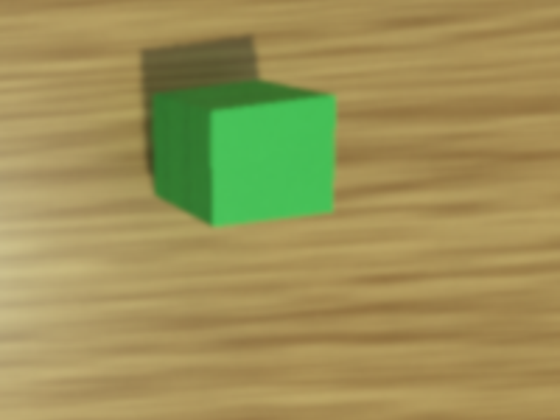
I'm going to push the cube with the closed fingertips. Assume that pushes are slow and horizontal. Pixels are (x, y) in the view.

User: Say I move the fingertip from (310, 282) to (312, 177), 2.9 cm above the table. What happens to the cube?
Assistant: It slides, and turns counterclockwise by about 25° (seen from above).
